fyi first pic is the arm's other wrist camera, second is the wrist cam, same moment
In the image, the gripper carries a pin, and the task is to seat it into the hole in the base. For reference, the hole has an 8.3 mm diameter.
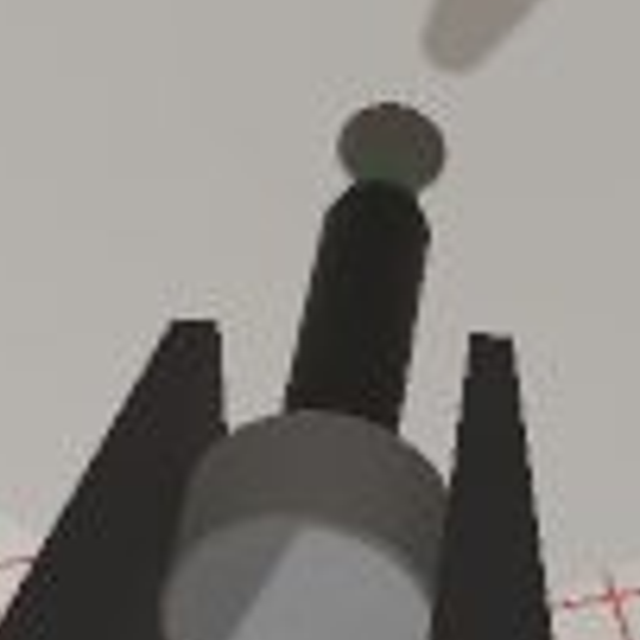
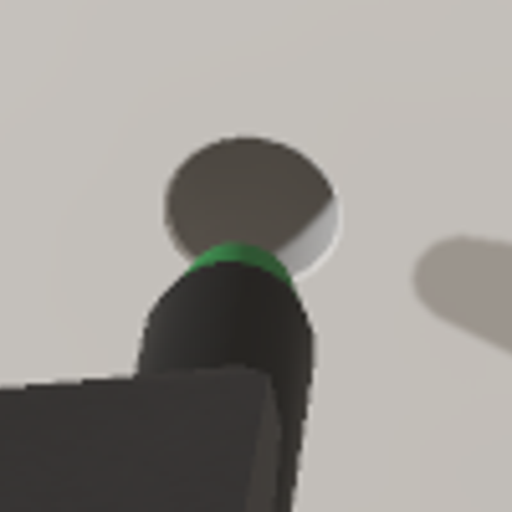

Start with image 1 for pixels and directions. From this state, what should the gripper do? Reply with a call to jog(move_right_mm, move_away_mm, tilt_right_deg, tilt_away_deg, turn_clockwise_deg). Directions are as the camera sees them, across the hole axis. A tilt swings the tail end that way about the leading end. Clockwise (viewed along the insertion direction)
jog(0.0, 0.0, 0, 0, 0)
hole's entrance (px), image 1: (392,151)
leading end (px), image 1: (382,198)
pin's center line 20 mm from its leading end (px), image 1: (352,355)
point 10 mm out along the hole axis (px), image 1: (378,222)
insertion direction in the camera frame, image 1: [0.02, -0.60, 0.80]
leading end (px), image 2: (239,288)
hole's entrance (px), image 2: (253,214)
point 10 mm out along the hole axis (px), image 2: (232,327)
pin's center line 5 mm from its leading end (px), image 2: (229,347)
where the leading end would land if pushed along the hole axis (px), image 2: (253,213)
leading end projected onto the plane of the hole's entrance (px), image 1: (391,150)
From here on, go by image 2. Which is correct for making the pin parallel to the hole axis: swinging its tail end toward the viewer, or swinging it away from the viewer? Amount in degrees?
0°
